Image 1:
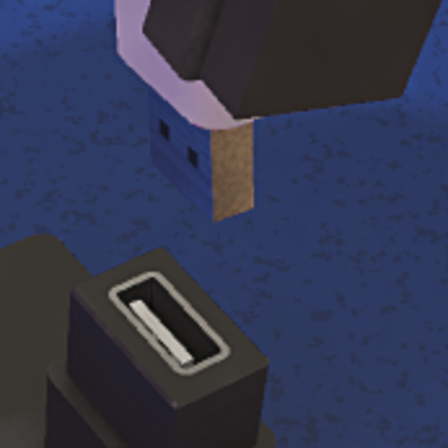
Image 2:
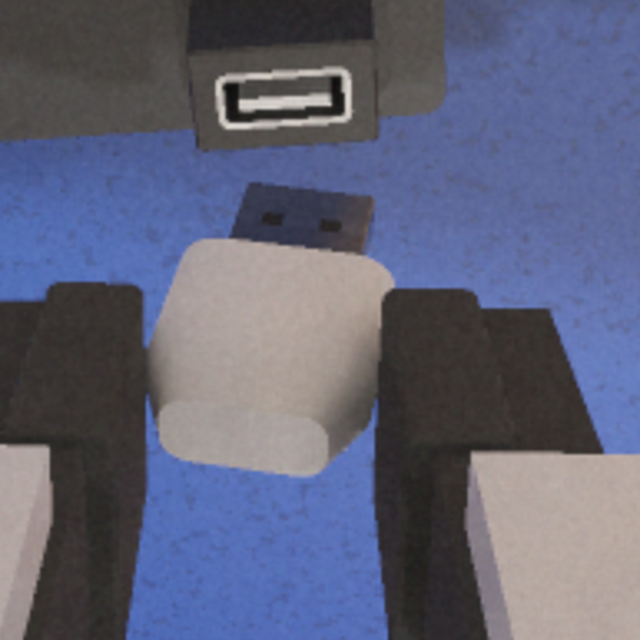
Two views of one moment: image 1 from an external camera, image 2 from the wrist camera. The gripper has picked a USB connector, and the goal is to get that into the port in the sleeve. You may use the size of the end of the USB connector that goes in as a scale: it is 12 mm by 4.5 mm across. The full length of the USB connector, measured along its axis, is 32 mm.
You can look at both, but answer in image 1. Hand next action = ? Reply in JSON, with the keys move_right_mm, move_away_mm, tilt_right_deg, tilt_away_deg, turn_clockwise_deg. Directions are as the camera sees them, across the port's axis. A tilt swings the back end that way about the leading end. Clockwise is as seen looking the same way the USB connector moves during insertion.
{"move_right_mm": -1.8, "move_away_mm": 1.7, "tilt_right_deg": 7, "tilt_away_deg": -8, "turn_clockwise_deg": -5}
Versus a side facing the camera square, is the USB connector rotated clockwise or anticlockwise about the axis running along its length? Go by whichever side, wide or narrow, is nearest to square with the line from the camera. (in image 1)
anticlockwise
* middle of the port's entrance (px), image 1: (168, 322)
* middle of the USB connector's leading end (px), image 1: (201, 185)
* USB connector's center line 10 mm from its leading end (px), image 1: (198, 96)
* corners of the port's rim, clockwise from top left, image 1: (114, 294), (153, 275), (224, 351), (183, 371)
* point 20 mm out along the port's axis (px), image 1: (182, 180)
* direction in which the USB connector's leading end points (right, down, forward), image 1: [0.10, 0.77, 0.63]
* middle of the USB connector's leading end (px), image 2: (311, 207)
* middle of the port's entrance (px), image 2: (284, 98)
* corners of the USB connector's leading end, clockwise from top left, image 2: (248, 180), (375, 195), (373, 235), (247, 219)
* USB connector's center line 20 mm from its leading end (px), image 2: (271, 341)
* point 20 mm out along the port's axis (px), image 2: (284, 205)
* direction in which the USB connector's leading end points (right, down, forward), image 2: [0.17, -0.63, 0.76]
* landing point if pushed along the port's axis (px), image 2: (307, 94)
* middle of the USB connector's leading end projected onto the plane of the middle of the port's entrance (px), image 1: (185, 336)
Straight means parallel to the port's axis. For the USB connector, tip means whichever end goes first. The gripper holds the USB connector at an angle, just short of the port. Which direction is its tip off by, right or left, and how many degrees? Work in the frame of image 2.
Right, 10.4 degrees
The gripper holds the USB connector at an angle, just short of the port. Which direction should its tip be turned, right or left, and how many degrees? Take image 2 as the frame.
Left, 10.4 degrees
